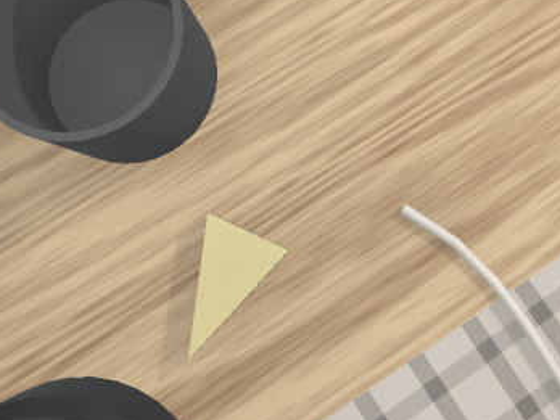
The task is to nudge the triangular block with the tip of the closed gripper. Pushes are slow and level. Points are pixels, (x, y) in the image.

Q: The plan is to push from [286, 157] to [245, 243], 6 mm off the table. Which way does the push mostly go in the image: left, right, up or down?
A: down

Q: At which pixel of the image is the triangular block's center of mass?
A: [230, 273]

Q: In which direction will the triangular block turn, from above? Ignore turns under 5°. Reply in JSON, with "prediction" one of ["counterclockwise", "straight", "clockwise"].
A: {"prediction": "straight"}
